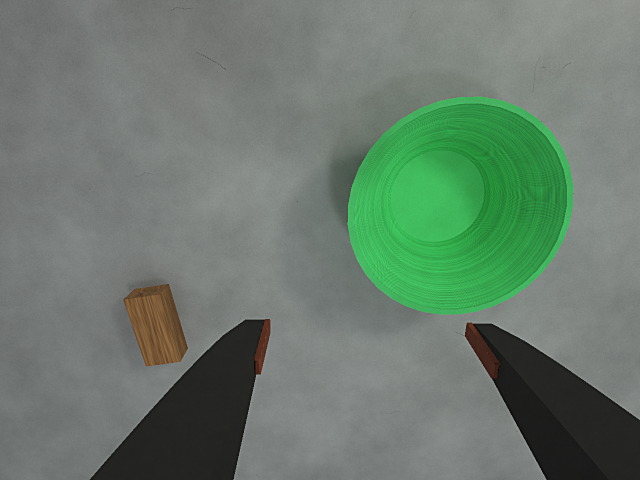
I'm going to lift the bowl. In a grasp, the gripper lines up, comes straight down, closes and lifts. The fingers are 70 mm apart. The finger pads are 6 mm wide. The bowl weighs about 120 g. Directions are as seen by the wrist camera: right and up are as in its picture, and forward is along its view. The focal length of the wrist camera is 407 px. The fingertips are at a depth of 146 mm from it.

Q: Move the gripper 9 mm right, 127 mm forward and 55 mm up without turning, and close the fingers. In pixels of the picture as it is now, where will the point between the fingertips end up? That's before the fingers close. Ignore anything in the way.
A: (359, 205)

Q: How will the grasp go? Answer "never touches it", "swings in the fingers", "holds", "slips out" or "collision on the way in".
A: swings in the fingers

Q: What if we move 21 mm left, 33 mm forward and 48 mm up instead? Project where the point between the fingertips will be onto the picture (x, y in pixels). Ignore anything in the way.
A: (310, 202)

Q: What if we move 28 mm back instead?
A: (379, 347)

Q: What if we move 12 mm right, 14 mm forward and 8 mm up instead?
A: (393, 298)

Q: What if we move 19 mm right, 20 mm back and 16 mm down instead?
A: (436, 393)

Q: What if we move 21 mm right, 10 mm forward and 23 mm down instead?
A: (420, 382)

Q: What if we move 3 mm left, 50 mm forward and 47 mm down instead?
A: (349, 402)

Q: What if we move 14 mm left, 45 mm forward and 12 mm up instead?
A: (327, 281)

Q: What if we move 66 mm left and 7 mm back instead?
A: (176, 331)
